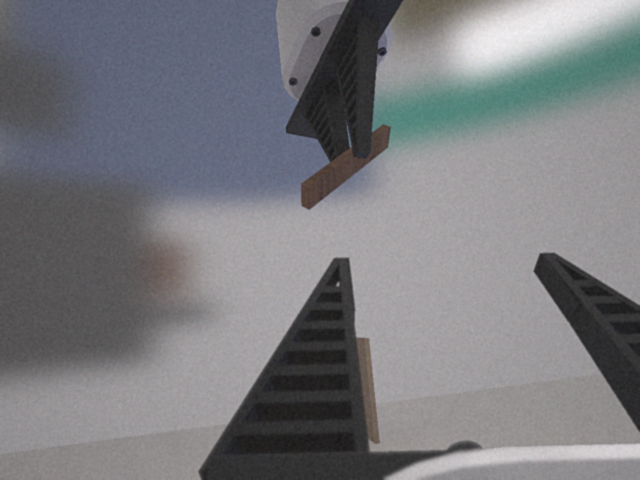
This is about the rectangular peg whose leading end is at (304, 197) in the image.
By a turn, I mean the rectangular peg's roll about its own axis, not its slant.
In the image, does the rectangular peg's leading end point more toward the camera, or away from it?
Toward
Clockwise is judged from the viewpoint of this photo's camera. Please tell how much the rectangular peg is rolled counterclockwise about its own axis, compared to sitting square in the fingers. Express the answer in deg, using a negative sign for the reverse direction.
+29
